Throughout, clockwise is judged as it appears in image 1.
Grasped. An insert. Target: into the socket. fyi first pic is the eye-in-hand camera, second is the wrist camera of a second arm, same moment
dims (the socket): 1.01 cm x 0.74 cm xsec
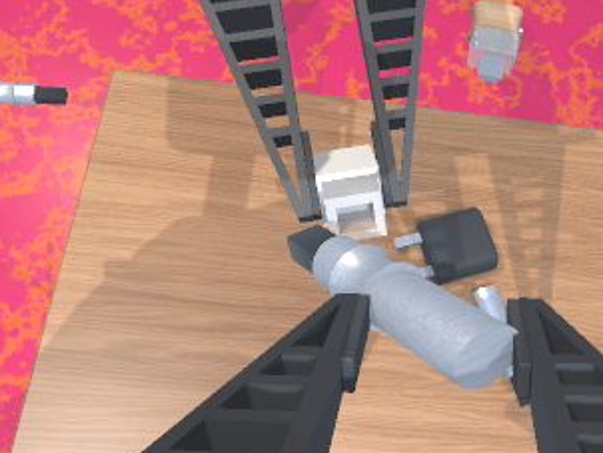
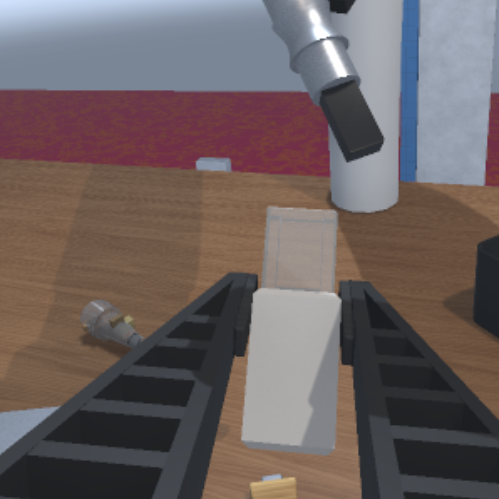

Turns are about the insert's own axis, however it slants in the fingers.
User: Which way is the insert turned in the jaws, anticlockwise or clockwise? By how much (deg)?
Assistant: anticlockwise, 11°
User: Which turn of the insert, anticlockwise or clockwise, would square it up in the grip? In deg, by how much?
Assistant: clockwise, 11°
